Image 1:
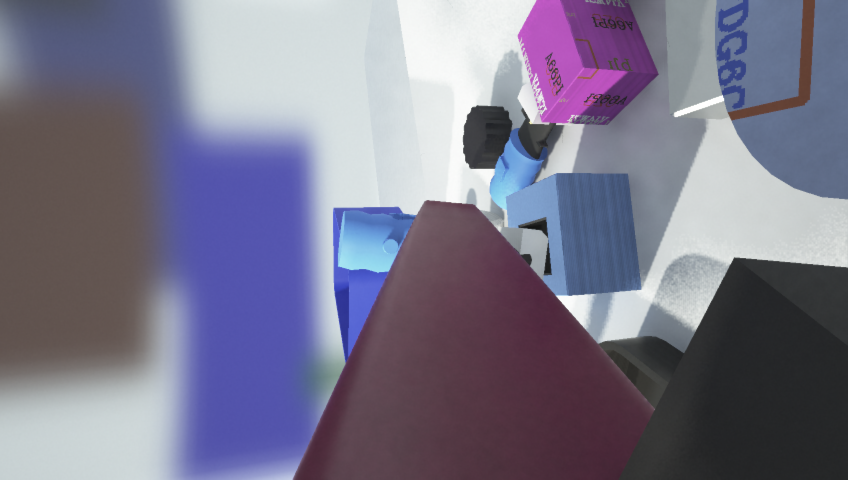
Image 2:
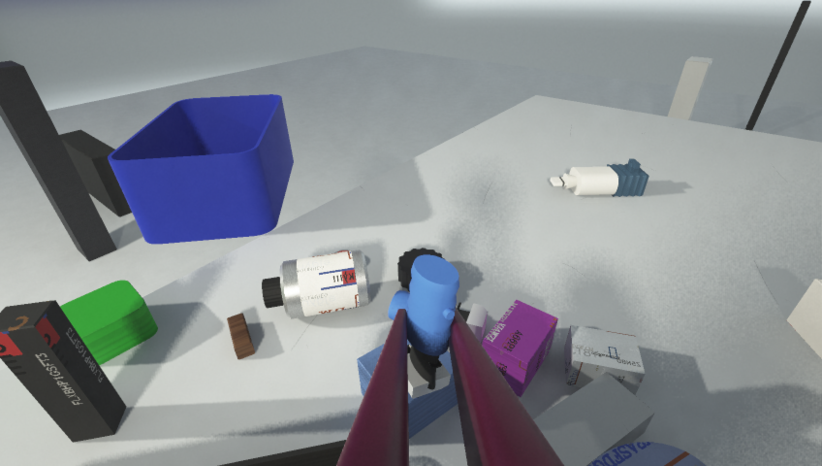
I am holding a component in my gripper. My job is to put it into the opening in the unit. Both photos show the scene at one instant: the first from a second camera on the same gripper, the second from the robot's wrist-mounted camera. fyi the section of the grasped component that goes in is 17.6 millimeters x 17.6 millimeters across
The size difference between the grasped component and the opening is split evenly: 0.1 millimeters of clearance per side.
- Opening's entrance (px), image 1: (533, 248)
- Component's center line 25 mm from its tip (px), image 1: (455, 251)
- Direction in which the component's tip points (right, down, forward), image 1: [0.97, 0.11, 0.23]
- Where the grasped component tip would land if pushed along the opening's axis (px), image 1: (565, 257)
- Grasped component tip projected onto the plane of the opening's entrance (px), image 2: (420, 397)
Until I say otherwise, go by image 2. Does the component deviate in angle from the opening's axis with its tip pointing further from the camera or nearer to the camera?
Nearer
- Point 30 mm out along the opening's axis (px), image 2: (403, 321)
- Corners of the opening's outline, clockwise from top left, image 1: (519, 226), (545, 219), (550, 272), (523, 274)
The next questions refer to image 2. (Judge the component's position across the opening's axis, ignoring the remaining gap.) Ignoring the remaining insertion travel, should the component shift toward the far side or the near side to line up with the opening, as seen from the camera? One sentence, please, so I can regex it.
It should shift toward the far side.
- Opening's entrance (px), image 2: (405, 365)
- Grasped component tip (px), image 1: (533, 259)
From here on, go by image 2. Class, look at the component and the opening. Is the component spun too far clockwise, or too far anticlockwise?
clockwise
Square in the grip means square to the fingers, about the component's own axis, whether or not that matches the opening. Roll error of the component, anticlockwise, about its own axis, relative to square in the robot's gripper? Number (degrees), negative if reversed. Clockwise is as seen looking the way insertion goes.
26
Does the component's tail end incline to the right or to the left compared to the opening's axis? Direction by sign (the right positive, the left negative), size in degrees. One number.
6
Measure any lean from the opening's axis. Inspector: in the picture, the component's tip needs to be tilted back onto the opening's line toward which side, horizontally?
Right
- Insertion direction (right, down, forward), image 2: [0.02, 0.83, 0.55]
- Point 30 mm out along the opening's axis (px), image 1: (453, 252)
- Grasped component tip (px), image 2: (419, 381)
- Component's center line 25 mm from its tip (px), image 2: (426, 337)
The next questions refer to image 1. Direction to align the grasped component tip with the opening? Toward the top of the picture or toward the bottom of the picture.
Up
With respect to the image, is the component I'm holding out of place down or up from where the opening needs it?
down
